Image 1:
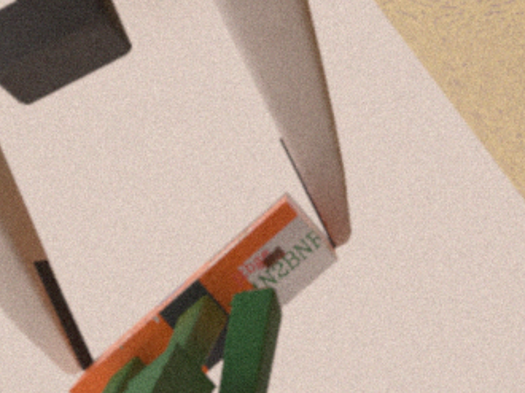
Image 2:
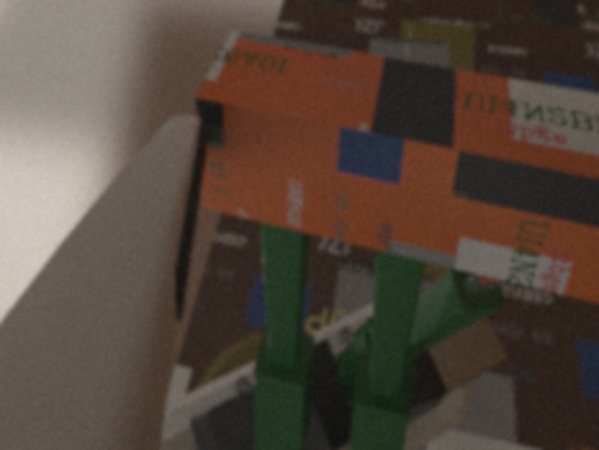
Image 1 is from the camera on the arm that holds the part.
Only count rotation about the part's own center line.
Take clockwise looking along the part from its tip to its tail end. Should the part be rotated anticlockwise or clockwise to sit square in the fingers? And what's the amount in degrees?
12.5° anticlockwise
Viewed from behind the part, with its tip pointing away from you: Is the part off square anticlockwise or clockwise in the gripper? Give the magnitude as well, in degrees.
12.5° anticlockwise
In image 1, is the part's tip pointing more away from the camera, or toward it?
away
